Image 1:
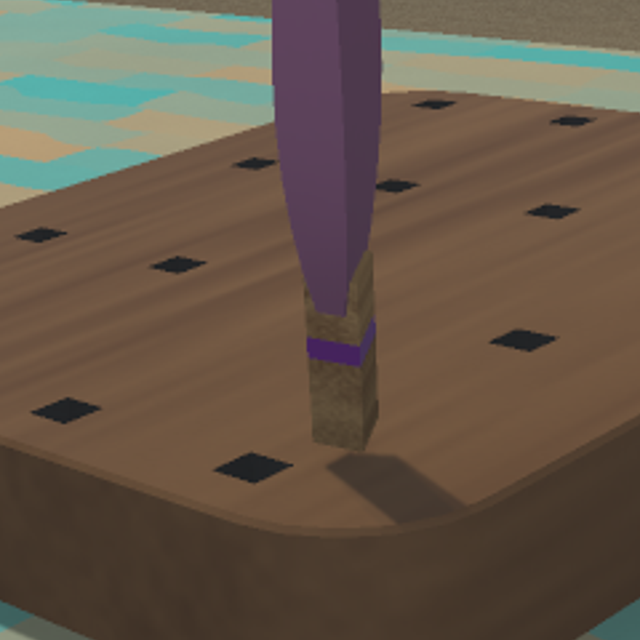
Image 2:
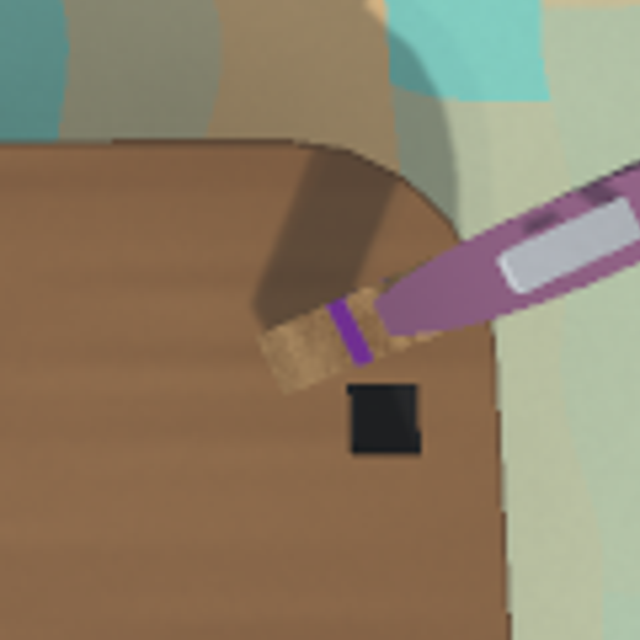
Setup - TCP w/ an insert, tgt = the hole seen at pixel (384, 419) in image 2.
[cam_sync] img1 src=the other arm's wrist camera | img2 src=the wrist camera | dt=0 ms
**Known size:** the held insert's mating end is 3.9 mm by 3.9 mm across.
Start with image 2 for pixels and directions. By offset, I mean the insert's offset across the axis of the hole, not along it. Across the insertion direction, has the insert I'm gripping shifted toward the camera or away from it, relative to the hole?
It has shifted toward the camera.

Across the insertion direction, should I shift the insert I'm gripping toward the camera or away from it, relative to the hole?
I should shift it away from the camera.

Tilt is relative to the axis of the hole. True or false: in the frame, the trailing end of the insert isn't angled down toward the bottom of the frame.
True

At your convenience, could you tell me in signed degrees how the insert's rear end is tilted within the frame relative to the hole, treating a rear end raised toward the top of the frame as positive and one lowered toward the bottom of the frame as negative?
+16°

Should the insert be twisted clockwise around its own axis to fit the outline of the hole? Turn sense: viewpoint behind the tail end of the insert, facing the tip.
Yes

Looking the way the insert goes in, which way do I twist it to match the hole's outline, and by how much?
Clockwise, 22°

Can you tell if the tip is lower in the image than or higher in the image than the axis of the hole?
Higher

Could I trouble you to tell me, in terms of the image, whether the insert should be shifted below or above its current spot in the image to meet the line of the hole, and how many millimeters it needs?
Below, 3.1 mm

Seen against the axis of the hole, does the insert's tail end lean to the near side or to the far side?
Far side
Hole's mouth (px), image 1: (252, 467)
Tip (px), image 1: (346, 431)
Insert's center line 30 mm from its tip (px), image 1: (329, 92)
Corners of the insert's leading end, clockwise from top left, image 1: (328, 409), (378, 418), (364, 453), (313, 443)
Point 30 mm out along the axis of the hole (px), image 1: (225, 68)
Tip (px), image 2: (292, 355)
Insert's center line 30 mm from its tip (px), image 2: (589, 231)
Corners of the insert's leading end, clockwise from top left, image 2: (253, 337), (301, 315), (331, 373), (282, 396)
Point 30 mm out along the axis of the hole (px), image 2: (562, 448)
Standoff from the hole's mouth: 1.8 mm
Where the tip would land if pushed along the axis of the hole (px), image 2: (283, 354)
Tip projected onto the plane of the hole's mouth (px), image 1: (347, 454)

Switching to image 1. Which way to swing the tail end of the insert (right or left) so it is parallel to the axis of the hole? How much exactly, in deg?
0°
